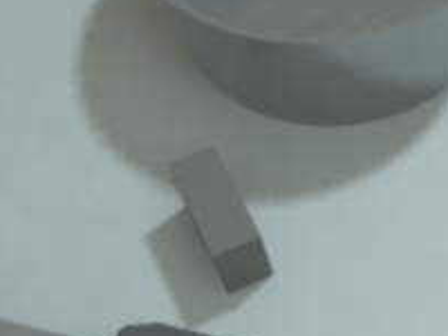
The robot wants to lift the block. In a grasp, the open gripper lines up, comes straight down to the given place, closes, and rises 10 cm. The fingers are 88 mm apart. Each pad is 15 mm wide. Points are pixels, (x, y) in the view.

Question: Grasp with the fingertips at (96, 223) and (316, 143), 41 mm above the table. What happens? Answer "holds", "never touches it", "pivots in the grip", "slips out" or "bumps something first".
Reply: never touches it
